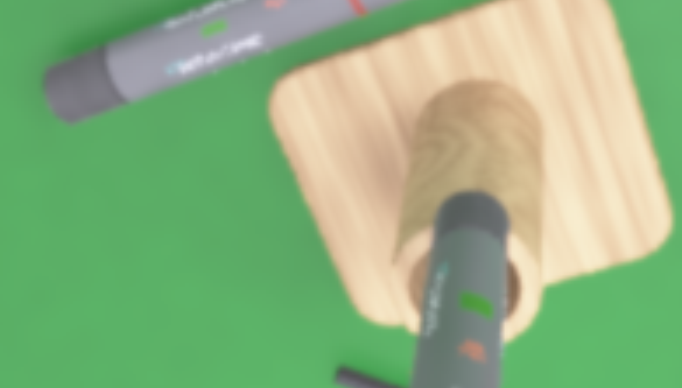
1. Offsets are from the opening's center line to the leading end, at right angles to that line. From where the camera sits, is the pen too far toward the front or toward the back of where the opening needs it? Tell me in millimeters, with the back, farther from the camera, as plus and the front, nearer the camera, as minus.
-13 mm
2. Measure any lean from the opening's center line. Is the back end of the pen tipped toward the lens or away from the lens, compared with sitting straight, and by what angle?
Toward the lens, 3.4°
